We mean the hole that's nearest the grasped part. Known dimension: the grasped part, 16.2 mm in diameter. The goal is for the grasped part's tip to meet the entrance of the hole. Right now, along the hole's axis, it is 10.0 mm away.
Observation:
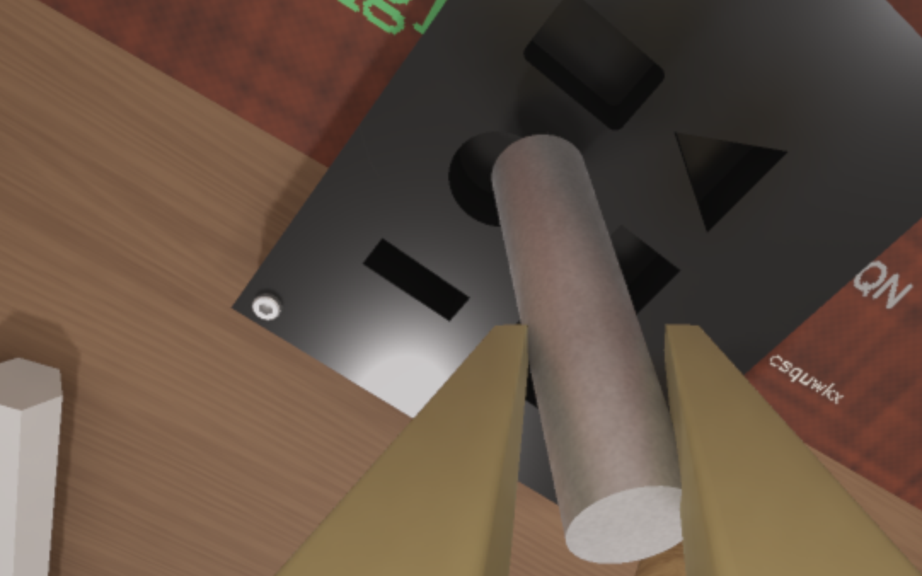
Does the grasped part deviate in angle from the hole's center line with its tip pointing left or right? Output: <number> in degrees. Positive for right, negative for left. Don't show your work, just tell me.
-15

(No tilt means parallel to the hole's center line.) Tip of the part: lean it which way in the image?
Right

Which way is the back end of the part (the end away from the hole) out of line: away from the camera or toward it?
Away from the camera

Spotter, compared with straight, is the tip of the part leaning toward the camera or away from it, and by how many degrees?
Toward the camera, 11°

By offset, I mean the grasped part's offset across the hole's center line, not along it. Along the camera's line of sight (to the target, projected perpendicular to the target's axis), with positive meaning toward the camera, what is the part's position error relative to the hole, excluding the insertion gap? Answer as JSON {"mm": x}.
{"mm": 6.7}

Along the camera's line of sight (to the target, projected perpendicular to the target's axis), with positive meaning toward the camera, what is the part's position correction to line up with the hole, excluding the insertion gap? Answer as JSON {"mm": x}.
{"mm": -6.7}
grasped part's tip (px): x=538, y=175
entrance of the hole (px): x=499, y=180
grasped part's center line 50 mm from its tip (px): x=598, y=396
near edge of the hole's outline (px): x=508, y=132
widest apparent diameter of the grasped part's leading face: 94 px
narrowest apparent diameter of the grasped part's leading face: 77 px
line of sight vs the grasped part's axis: 36°
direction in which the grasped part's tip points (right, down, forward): [-0.20, -0.71, 0.67]
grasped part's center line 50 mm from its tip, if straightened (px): x=516, y=329
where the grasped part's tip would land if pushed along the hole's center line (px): x=541, y=154
